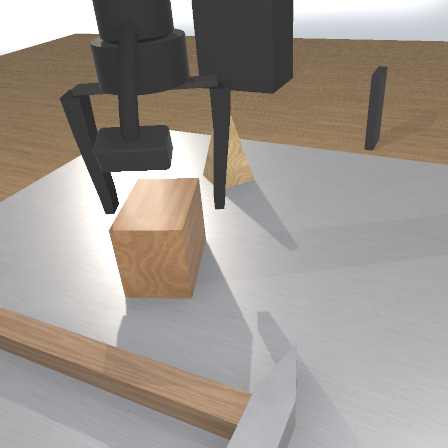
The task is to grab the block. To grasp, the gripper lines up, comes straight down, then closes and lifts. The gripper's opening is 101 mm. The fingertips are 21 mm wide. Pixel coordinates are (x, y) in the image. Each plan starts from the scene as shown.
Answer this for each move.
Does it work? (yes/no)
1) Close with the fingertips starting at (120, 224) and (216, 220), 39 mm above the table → yes
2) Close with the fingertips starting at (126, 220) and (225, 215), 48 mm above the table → yes
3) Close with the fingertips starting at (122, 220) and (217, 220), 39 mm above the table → yes
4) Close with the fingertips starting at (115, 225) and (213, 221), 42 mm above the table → yes
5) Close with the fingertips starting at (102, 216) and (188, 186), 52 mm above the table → no
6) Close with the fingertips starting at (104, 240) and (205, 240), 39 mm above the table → yes
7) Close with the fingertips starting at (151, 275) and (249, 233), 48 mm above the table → no
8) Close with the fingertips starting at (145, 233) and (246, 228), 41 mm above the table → no
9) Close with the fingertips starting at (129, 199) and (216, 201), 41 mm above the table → no
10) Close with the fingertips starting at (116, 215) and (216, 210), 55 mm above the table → yes
